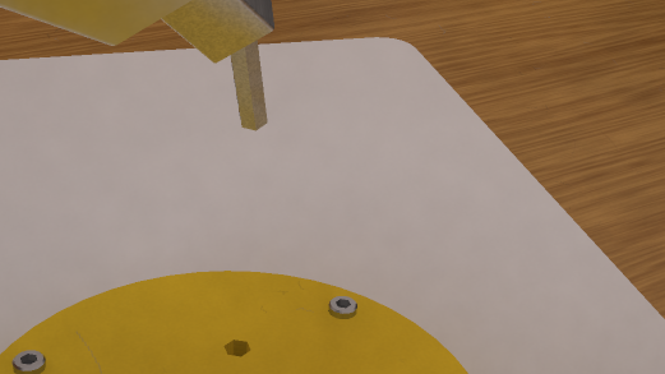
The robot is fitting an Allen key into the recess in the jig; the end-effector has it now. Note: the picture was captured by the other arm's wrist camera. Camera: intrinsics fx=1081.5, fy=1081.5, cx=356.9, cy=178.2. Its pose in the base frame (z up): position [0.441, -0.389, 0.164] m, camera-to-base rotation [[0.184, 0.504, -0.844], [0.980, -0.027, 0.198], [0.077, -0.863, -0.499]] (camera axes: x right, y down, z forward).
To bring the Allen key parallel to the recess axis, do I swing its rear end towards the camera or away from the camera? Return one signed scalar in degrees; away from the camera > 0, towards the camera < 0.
24

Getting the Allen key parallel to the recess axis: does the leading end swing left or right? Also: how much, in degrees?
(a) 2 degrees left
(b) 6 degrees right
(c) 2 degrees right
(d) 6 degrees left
d

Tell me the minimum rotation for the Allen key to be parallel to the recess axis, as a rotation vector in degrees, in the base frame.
[-9, -23, 0]

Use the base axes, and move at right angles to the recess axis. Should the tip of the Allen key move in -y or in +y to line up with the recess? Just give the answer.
-y

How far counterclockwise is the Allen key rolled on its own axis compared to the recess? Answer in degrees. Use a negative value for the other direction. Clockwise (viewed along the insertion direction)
-8

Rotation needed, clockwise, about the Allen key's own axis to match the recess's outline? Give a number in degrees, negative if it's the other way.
-8

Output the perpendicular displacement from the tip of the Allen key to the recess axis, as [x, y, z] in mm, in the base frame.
[2.2, -2.2, 0.0]

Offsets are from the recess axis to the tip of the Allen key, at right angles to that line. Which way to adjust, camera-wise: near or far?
Near.

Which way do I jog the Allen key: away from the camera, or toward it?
toward
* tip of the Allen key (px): [253, 120]
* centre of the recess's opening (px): [237, 348]
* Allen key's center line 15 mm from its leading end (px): [246, 68]
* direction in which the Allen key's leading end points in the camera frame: [0.01, 0.59, 0.81]
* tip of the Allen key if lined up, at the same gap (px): [243, 126]
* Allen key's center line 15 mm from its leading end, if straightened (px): [256, 49]
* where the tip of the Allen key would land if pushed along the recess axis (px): [246, 341]
